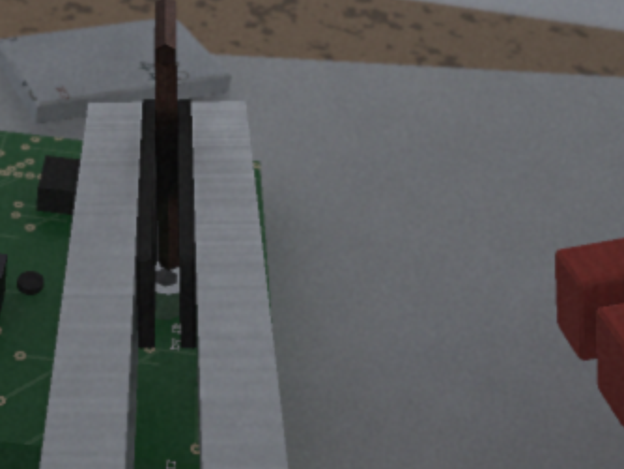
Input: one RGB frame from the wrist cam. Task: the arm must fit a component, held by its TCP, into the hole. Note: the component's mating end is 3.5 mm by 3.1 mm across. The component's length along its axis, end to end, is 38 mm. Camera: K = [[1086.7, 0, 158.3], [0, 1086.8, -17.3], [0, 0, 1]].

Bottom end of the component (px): (169, 264)
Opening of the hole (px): (165, 277)
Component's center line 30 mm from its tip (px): (166, 91)
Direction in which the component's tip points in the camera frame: [0.02, 0.90, 0.43]
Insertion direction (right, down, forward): [-0.11, 0.89, 0.43]
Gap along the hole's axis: 8 mm
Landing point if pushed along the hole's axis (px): (163, 303)
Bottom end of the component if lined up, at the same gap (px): (171, 238)

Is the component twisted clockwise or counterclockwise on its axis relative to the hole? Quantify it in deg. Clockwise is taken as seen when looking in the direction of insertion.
Hard to tell from this view: somewhere between 23° clockwise and 6° counterclockwise. A closer look or another angle would help.

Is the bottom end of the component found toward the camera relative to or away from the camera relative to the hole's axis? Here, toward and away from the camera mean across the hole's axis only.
Toward

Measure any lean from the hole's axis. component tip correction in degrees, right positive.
-8

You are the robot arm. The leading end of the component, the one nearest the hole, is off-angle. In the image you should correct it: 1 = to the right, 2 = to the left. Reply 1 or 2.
2
